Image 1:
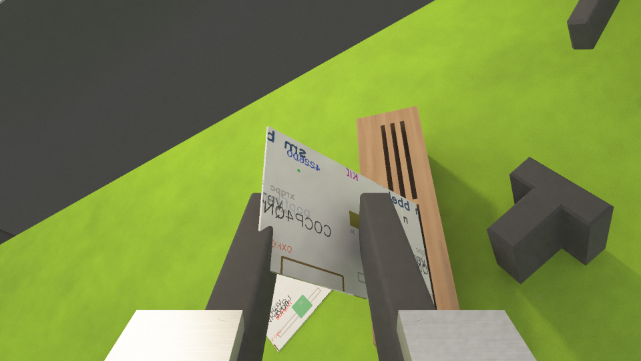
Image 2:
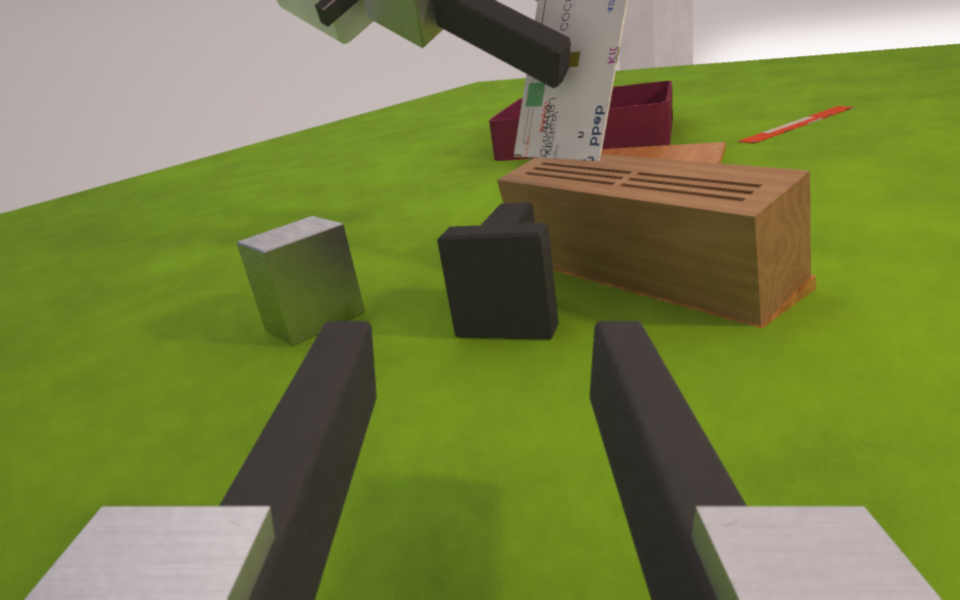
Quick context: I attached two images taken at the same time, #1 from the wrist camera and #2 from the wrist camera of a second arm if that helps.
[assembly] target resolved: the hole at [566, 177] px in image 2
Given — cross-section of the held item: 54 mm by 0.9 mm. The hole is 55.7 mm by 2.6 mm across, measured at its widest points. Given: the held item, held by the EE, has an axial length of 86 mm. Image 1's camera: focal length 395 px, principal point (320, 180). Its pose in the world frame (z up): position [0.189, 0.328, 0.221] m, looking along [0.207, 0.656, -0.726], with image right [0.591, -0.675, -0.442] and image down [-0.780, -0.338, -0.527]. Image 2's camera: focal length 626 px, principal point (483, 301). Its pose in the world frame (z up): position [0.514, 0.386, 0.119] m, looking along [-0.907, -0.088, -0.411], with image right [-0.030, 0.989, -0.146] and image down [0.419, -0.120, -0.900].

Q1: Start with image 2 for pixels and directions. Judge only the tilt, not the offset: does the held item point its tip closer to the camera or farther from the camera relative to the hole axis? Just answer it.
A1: closer
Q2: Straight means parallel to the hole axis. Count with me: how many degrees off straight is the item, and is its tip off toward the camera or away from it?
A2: 24.1 degrees, toward the camera.
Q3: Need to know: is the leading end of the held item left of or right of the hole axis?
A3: left
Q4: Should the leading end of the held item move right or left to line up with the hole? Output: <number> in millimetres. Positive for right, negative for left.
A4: 3.7
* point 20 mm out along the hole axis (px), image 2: (557, 136)
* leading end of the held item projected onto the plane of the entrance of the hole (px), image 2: (557, 177)
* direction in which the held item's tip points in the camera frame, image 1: [0.76, 0.36, 0.54]
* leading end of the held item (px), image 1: (425, 256)
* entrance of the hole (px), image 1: (424, 254)
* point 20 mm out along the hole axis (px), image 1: (420, 235)
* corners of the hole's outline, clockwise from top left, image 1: (413, 204), (418, 203), (437, 314), (431, 314)
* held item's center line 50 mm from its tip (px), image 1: (342, 222)
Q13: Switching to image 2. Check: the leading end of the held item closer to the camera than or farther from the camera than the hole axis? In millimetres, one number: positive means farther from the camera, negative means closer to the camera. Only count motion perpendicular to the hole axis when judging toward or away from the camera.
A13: 3.6
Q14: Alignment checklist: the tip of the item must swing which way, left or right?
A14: right
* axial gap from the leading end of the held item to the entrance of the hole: 9.1 mm
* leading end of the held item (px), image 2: (553, 158)
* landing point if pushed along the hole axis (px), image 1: (426, 264)
